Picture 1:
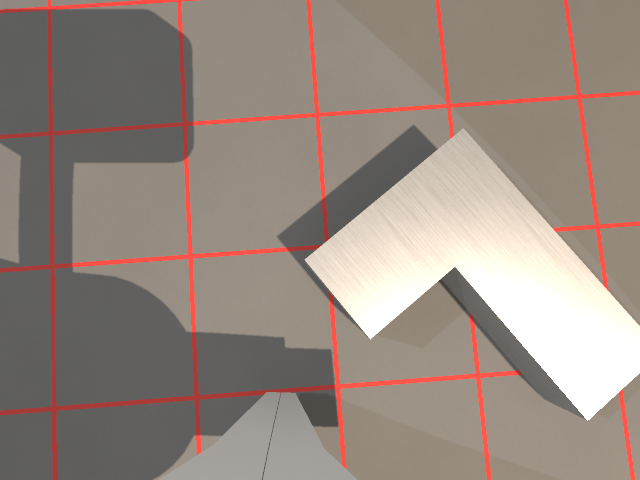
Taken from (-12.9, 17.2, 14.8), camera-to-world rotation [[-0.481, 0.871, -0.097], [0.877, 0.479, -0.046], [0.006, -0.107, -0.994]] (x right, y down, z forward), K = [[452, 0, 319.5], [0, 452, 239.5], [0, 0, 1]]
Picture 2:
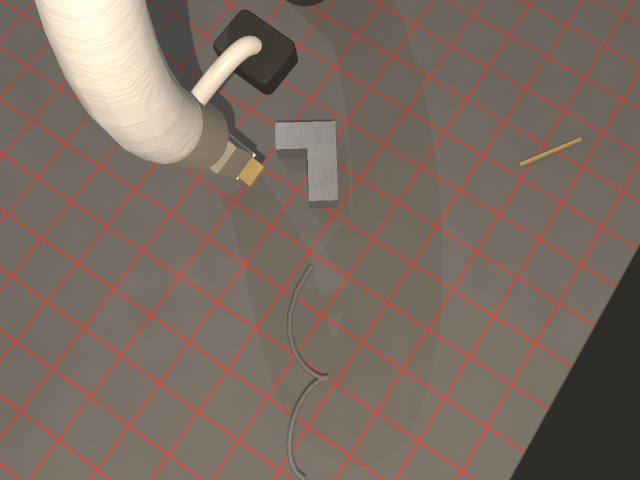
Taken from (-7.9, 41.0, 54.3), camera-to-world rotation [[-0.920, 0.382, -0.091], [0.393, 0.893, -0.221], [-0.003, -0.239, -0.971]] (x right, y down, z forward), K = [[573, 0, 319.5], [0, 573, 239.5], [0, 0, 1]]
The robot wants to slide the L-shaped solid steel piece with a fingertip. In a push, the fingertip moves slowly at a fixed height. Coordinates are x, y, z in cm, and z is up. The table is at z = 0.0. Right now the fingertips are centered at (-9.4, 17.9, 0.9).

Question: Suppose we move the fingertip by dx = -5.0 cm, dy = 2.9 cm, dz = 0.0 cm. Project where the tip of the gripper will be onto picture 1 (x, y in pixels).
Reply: (443, 301)

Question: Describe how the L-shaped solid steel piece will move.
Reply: It slides along with almost no turn.
